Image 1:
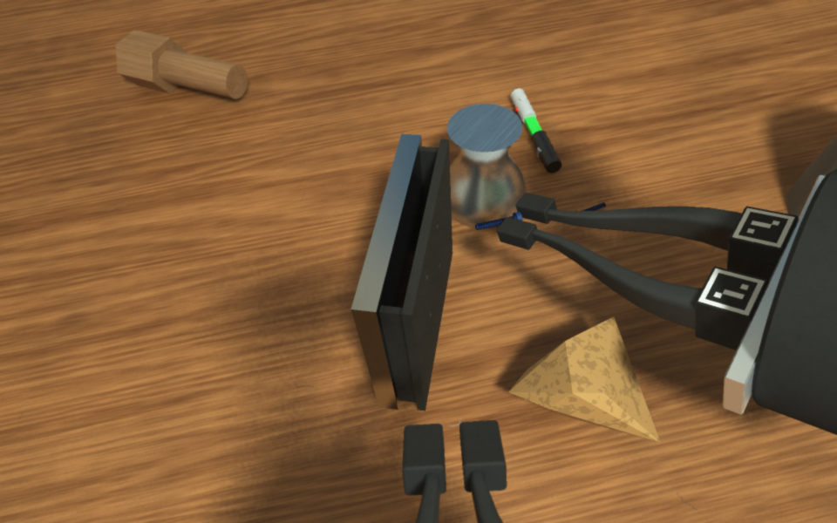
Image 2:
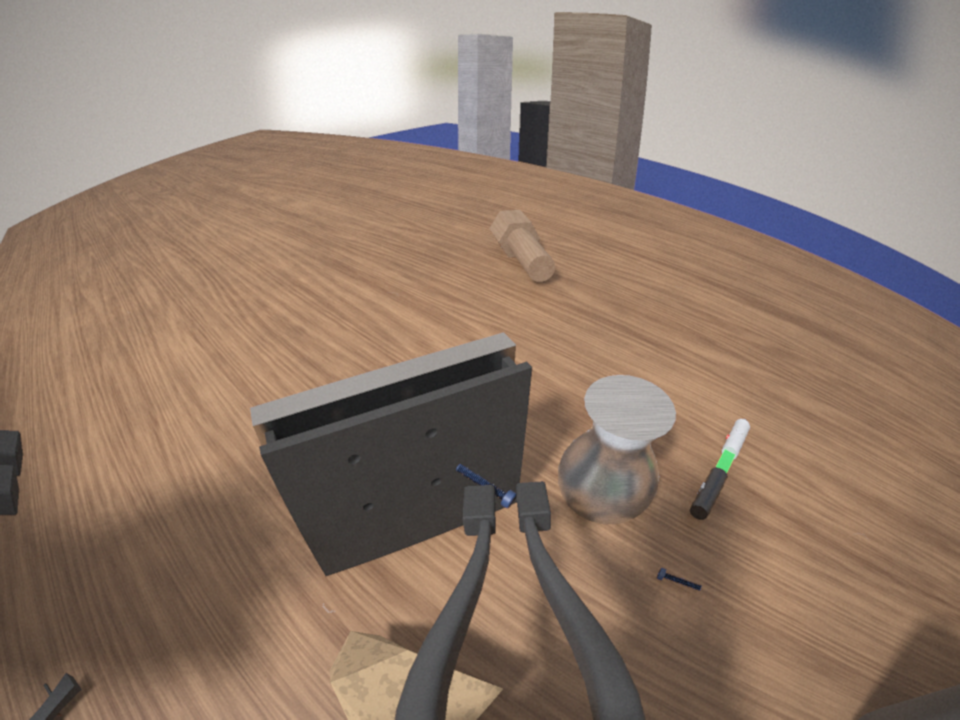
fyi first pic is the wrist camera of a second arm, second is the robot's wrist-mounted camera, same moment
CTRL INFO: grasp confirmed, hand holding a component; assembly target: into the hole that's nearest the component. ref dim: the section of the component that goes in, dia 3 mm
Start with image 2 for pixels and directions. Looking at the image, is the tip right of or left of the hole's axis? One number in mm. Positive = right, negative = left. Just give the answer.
+2.0

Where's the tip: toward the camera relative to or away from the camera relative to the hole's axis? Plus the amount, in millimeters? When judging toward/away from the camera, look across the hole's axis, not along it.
away, 2.4 mm

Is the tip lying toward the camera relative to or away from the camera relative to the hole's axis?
away

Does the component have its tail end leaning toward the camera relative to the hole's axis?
no
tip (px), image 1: [476, 227]
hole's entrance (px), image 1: [437, 225]
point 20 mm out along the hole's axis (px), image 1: [482, 229]
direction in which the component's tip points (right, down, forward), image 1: [-0.95, 0.21, -0.21]
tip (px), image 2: [458, 467]
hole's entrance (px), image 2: [431, 433]
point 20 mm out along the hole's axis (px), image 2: [455, 473]
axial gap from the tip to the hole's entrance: 17.0 mm
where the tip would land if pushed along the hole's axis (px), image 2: [438, 434]
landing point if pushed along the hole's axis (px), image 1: [438, 224]

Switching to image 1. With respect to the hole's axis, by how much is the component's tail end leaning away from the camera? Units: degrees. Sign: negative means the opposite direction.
+23

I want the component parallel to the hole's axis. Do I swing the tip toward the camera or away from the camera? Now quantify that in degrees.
away, 23°
